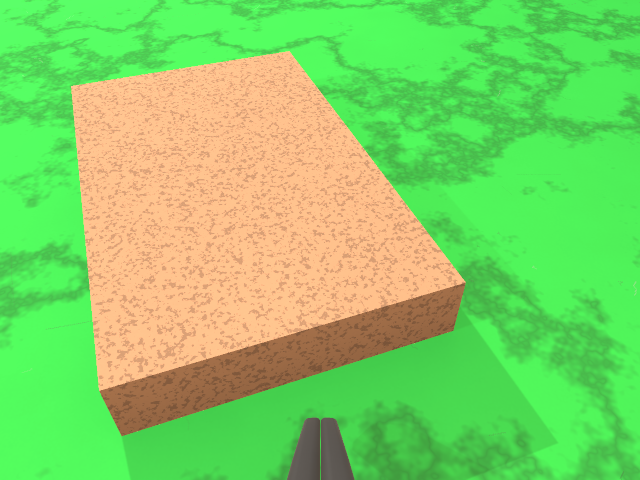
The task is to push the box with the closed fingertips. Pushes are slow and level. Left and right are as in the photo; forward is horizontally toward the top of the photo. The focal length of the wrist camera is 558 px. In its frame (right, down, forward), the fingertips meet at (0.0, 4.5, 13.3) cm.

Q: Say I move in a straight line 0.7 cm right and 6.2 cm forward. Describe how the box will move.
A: It slides, and turns counterclockwise by about 15° (seen from above).
